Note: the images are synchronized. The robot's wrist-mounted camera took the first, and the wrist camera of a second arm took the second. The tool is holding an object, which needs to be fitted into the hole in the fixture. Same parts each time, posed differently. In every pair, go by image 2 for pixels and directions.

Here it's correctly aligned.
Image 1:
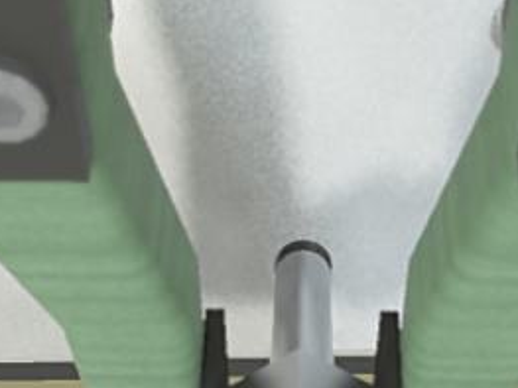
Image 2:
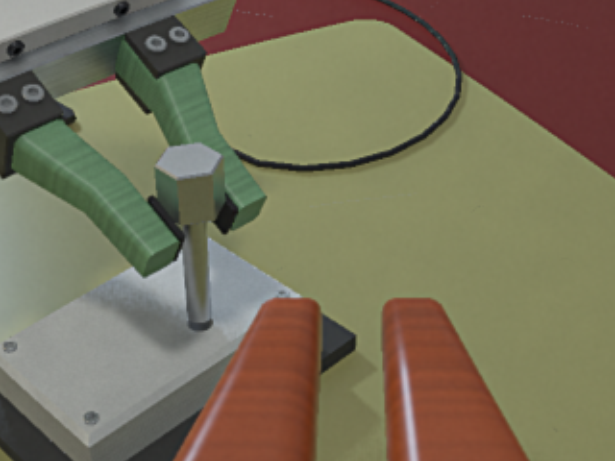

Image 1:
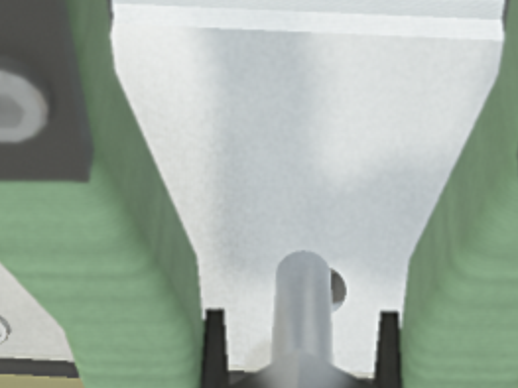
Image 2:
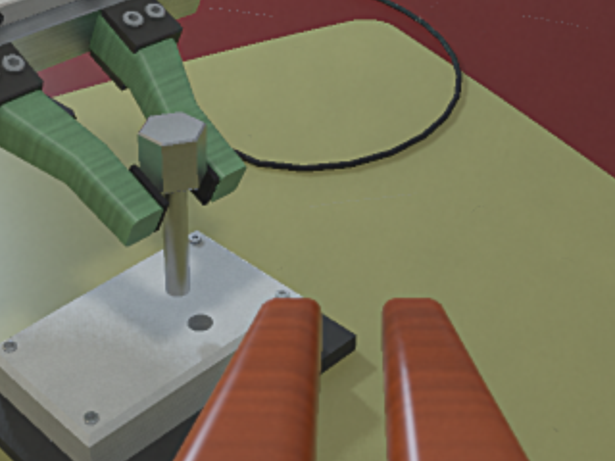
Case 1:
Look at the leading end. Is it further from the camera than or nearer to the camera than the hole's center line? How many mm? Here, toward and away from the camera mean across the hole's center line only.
3.7 mm further
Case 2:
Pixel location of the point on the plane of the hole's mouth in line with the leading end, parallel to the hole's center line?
(180, 315)
